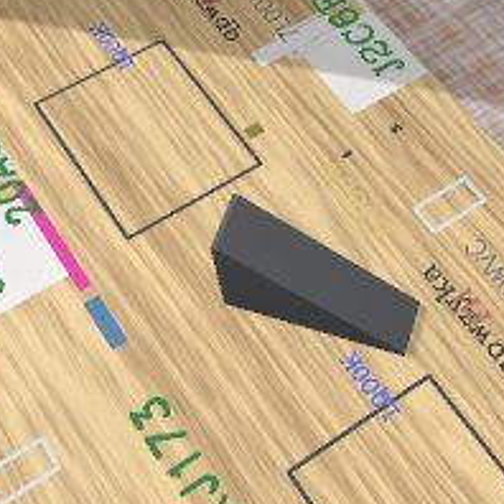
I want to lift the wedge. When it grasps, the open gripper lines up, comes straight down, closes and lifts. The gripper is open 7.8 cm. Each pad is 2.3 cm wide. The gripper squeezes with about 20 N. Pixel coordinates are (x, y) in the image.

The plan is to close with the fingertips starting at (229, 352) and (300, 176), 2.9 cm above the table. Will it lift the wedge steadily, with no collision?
Yes
